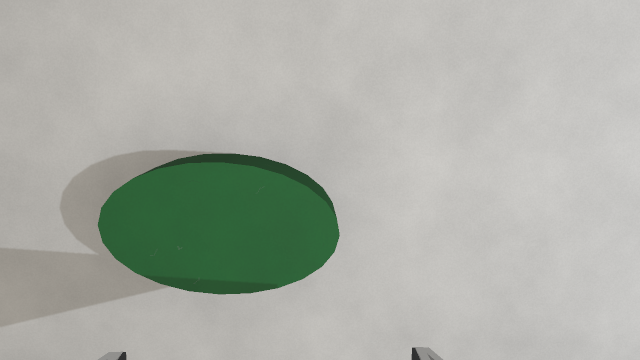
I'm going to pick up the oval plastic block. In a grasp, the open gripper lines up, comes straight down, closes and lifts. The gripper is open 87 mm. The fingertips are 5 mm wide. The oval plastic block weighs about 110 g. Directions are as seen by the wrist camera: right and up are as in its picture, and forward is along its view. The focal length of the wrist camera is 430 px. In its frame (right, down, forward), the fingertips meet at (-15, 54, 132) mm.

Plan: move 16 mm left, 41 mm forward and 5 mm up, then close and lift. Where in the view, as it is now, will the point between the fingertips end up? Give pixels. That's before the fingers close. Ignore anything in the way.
(243, 301)

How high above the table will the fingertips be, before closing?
38 mm

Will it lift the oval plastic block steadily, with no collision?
No

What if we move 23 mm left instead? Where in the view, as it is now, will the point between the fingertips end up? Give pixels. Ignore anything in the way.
(196, 356)

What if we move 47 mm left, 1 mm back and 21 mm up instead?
(117, 287)

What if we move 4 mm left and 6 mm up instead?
(257, 335)

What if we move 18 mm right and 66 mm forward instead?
(326, 297)

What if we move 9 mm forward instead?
(273, 345)
